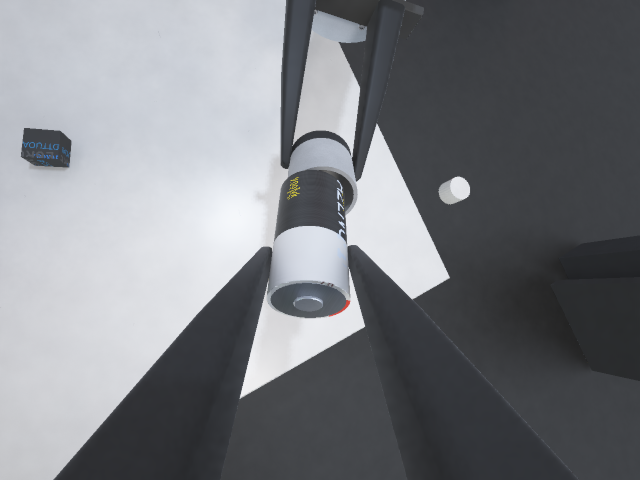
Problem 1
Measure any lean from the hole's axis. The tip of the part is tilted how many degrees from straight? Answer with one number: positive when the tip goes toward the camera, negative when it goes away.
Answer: +5°

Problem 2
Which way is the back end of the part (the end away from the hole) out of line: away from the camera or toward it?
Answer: Away from the camera

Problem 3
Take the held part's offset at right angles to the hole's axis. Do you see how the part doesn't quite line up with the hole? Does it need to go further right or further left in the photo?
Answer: It needs to go further right.

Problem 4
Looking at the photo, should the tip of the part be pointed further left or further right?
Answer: It should be pointed further left.

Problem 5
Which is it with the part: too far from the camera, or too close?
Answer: Too close to the camera, 3 mm.
